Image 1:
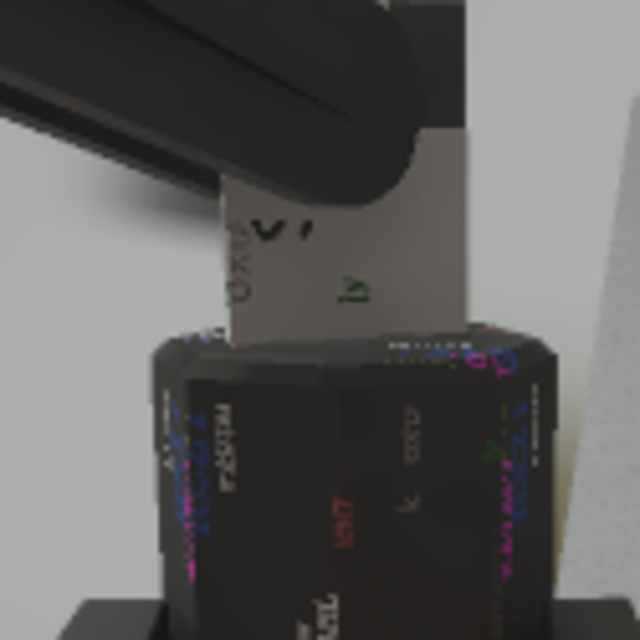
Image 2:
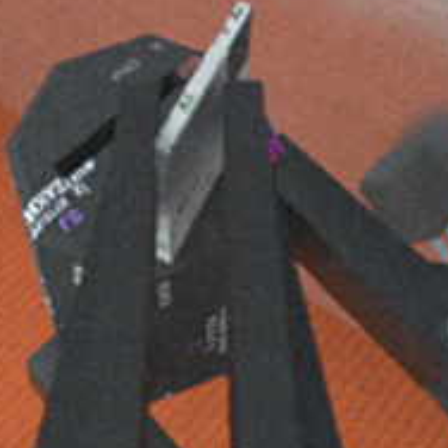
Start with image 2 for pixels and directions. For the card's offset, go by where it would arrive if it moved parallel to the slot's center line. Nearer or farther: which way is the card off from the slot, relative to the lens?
Nearer

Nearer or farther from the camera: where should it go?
farther

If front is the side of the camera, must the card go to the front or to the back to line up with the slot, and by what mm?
To the back, 12.9 mm.

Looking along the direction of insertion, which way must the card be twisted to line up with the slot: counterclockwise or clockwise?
clockwise

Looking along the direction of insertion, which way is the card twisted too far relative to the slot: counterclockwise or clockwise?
counterclockwise

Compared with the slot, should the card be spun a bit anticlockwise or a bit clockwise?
clockwise

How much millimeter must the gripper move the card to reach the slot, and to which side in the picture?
11.7 mm to the left

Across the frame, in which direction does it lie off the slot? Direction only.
right

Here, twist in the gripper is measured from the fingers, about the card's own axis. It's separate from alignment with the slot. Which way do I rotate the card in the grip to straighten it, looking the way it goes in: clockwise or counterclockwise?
counterclockwise
